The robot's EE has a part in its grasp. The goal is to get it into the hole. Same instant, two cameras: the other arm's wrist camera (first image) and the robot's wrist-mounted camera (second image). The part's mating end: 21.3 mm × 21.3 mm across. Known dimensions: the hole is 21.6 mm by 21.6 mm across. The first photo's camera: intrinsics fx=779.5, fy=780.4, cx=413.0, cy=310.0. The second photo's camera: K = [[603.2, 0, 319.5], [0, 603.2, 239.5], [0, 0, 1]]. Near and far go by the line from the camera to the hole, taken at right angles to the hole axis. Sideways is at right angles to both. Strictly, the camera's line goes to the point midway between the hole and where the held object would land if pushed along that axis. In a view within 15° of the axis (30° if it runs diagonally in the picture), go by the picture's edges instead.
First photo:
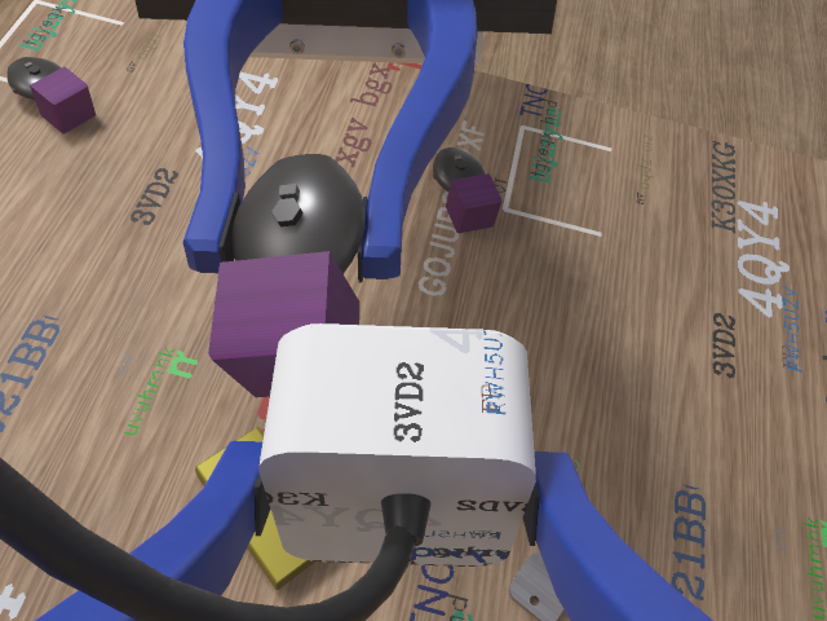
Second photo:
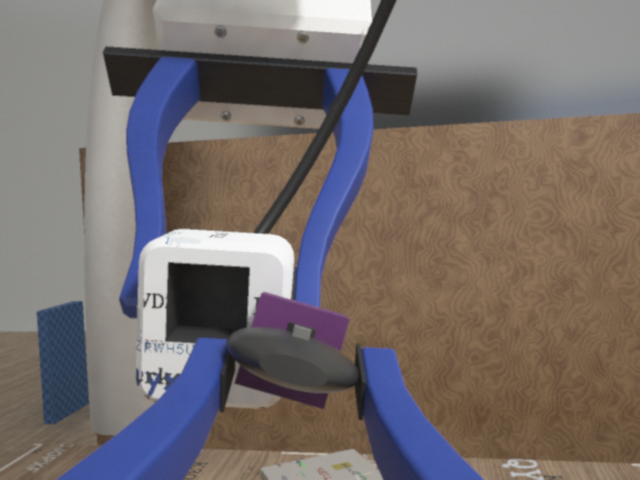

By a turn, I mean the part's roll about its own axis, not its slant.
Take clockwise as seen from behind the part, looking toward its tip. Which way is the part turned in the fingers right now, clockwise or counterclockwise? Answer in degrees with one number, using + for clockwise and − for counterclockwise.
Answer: 13
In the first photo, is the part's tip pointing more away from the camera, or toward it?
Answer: Toward
